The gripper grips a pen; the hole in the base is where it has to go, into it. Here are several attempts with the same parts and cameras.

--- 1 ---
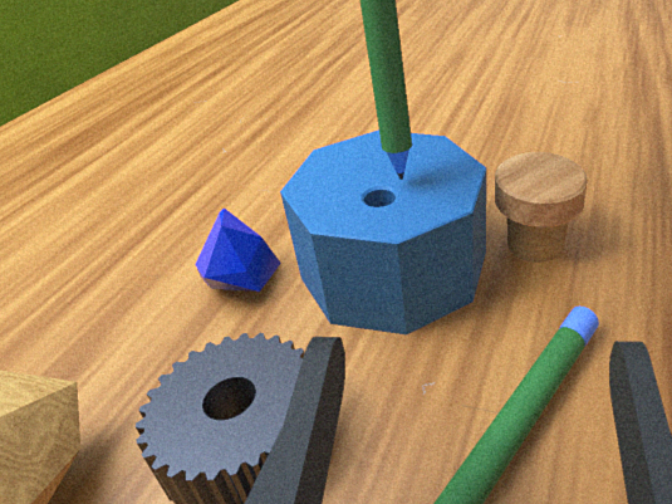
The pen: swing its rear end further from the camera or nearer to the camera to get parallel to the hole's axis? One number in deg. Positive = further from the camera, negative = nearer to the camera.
-3.8
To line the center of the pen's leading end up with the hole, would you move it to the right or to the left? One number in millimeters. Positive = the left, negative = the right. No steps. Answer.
7.8
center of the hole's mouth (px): (379, 196)

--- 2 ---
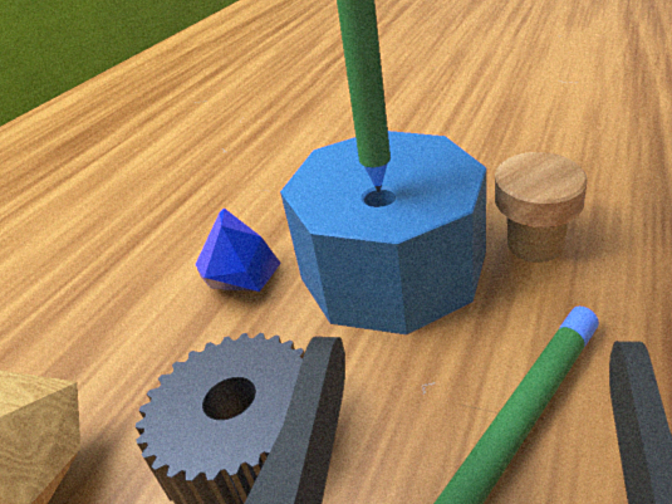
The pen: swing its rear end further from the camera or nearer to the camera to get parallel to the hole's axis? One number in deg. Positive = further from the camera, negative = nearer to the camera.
0.0
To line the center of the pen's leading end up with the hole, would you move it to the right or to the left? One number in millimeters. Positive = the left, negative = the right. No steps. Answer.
0.0
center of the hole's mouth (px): (379, 196)

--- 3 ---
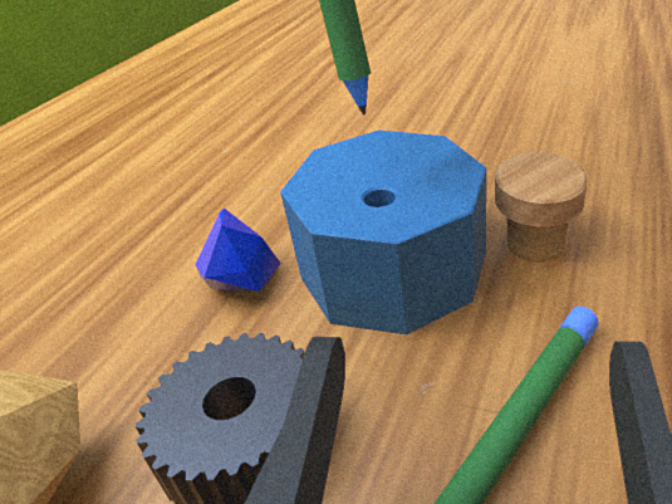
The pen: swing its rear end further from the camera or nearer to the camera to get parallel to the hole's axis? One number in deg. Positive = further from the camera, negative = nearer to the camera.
-10.3
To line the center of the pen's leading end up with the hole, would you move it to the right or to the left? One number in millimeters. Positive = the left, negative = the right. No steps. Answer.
-1.6
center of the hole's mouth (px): (379, 196)

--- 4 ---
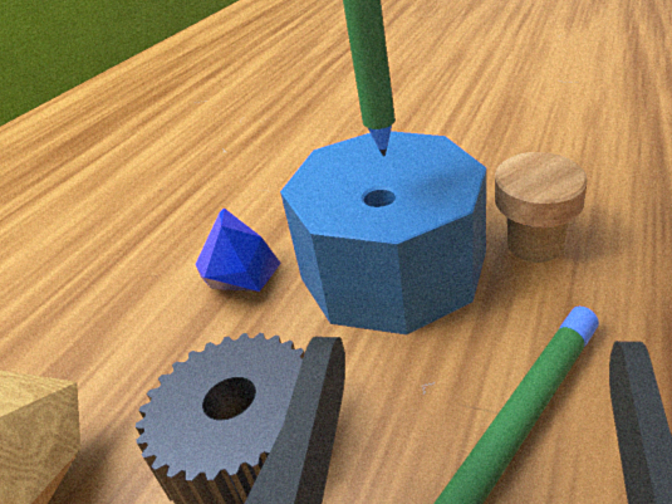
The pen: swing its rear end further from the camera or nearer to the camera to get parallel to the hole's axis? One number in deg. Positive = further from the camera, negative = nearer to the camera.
1.2
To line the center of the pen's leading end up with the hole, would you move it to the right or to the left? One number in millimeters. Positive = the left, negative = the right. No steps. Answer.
2.9
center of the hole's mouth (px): (379, 196)

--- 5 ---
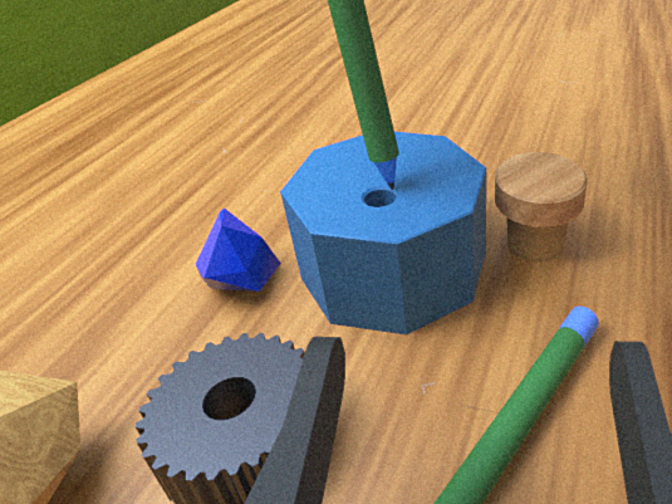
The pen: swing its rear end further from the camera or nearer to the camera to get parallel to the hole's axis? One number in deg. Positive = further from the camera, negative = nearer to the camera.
-7.4
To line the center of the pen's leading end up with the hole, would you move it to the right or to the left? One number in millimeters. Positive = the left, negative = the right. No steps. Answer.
4.5
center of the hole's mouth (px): (379, 196)

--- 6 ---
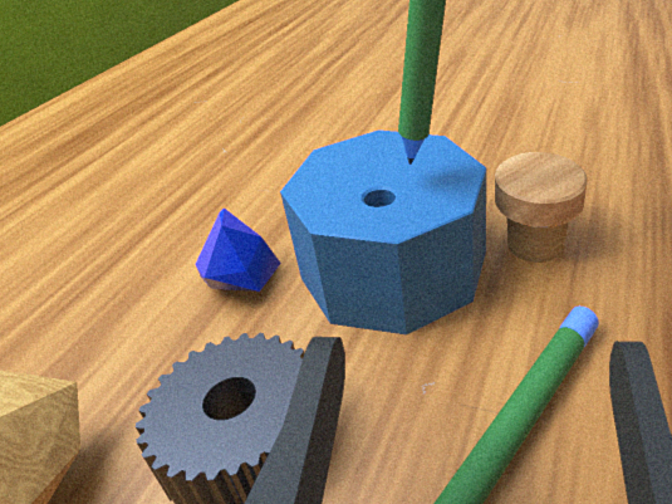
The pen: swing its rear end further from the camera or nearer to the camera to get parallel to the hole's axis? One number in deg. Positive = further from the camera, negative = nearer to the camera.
4.0
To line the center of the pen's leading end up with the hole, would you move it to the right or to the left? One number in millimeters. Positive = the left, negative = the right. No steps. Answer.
11.1
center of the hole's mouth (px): (379, 196)

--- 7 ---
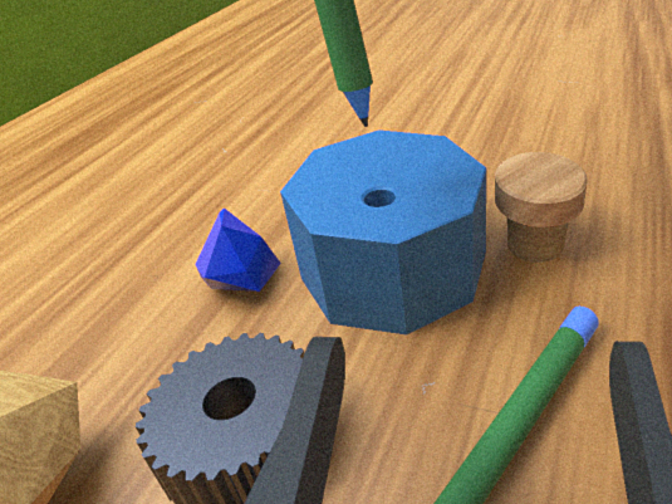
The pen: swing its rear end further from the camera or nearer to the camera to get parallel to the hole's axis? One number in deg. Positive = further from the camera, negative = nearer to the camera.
-7.5
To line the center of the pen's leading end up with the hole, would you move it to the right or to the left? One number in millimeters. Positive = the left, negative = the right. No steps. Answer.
-1.4
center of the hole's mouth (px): (379, 196)

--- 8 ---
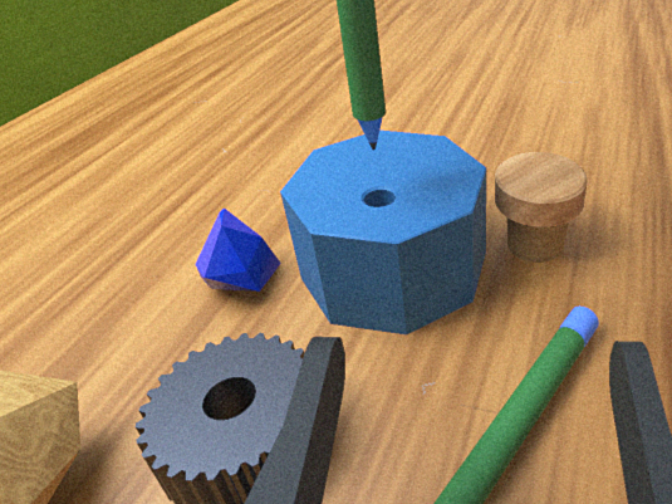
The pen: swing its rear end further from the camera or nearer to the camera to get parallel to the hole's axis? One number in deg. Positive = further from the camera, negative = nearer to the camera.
-0.2
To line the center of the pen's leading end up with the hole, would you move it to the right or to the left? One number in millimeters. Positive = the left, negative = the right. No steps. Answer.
0.0
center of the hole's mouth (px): (379, 196)
